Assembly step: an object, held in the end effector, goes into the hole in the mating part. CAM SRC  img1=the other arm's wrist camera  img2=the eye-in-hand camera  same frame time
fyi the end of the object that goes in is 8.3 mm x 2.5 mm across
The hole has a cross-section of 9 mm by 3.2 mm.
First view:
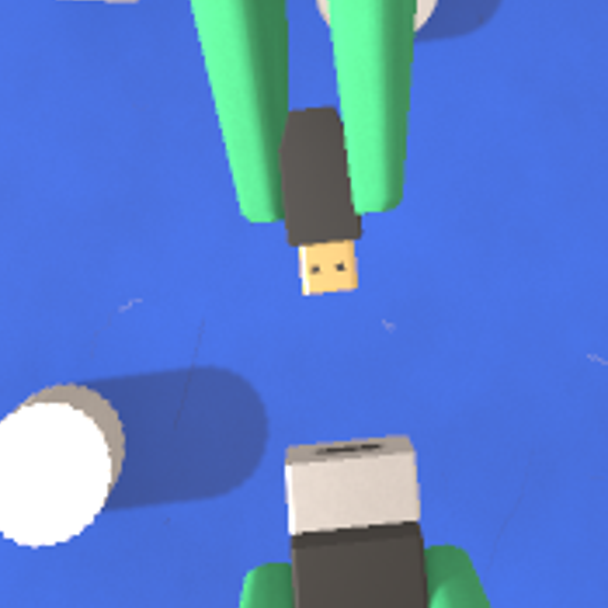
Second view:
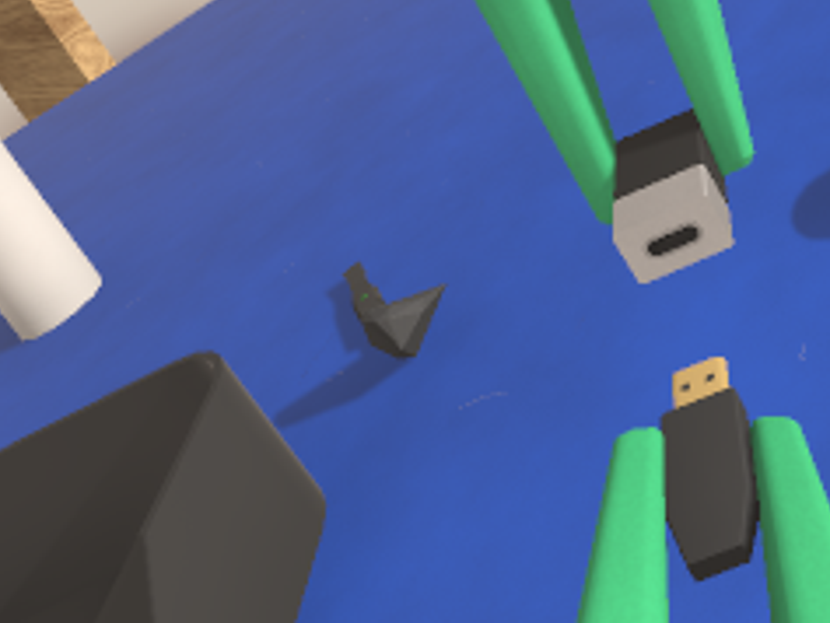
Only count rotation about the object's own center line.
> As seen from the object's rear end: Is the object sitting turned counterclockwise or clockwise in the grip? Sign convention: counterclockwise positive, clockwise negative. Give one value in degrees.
19.4
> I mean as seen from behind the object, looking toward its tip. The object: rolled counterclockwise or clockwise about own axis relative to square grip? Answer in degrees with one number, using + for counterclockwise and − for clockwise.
19.4
